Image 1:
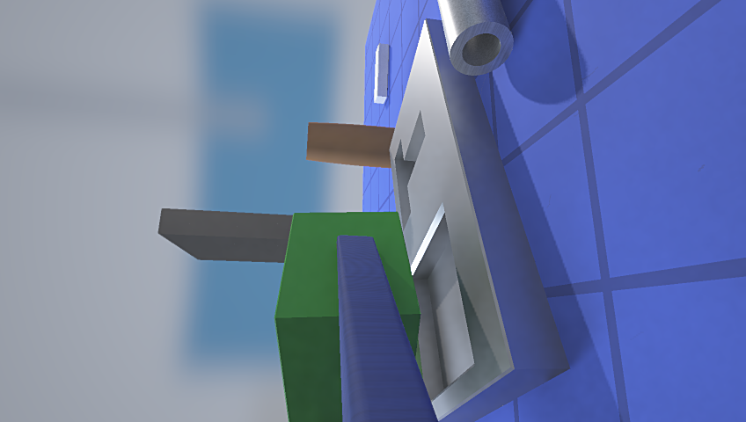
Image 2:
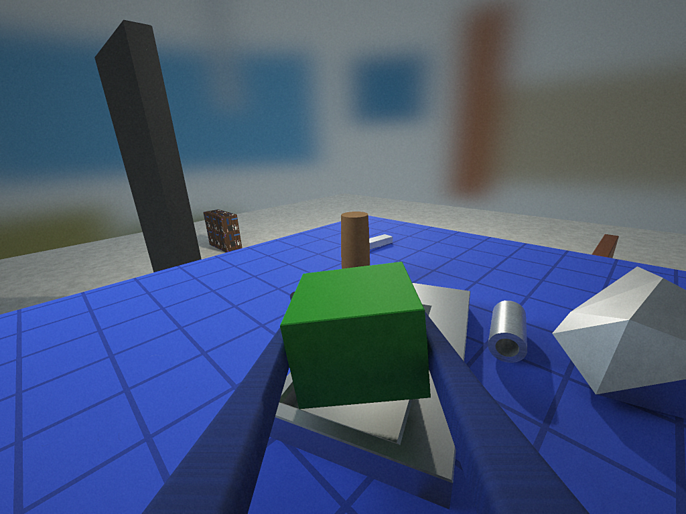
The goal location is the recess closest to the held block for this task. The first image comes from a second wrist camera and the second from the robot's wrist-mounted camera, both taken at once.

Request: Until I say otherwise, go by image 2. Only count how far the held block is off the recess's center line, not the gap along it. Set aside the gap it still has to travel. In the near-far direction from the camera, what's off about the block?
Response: It's too near the camera.
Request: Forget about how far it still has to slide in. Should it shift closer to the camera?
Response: No
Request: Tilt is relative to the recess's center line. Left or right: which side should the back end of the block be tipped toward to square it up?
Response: Right
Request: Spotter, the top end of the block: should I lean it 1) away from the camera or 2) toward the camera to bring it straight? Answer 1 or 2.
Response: 2
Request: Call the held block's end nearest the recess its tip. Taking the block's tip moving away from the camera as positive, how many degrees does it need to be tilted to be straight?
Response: 2.7°
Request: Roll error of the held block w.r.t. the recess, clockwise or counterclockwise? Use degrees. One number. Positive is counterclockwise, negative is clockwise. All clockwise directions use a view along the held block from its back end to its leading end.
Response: 21.6
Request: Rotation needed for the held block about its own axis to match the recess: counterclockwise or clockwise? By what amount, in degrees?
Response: 21.6° clockwise
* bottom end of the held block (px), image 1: (402, 312)
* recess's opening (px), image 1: (431, 309)
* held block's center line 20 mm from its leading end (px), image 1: (352, 314)
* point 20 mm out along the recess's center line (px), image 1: (384, 309)
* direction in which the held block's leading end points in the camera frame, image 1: [1.00, -0.01, 0.07]
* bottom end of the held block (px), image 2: (362, 362)
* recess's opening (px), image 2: (357, 376)
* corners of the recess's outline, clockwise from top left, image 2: (331, 335), (421, 356), (396, 439), (281, 400)
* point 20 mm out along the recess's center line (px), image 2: (356, 347)
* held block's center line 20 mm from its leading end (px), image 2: (357, 329)
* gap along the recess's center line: 14 mm
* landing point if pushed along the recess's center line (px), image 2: (362, 382)
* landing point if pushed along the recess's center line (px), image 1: (435, 313)
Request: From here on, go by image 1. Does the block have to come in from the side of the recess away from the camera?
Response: No
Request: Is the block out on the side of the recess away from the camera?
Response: No
